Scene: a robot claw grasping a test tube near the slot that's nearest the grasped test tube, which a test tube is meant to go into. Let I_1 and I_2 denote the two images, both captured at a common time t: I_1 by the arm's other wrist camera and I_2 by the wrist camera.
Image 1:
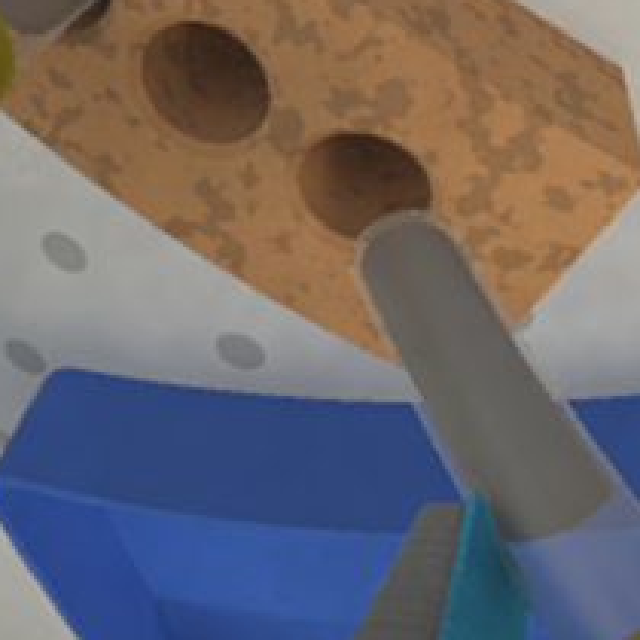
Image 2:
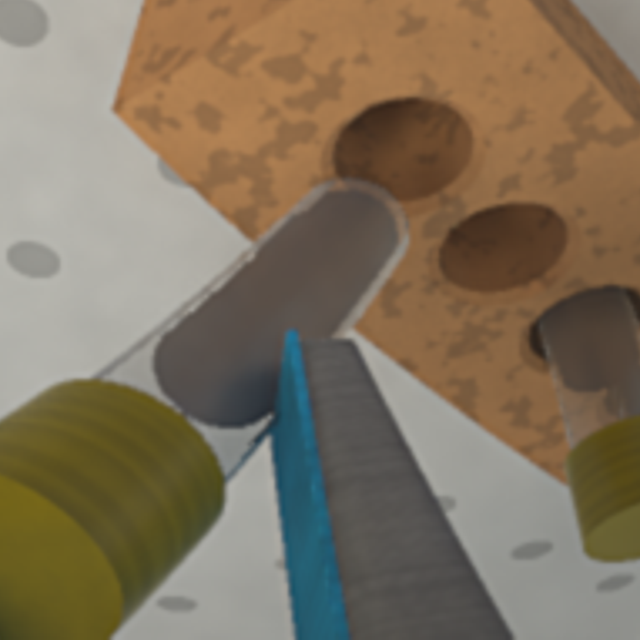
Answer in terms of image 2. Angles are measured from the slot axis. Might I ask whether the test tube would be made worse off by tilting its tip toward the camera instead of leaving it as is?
No

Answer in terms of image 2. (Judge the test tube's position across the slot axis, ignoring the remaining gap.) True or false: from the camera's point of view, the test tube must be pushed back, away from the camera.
True

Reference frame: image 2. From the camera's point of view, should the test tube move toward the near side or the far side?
Toward the far side.

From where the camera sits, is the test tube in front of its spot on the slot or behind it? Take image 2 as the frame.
in front

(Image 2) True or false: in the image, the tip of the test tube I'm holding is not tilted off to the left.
True

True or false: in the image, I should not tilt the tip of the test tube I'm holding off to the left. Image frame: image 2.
False

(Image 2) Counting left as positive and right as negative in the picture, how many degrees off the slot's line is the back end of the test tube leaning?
17.2°

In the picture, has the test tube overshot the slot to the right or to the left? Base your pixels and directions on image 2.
It has overshot to the left.

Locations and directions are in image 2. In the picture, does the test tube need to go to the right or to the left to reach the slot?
It needs to go to the right.
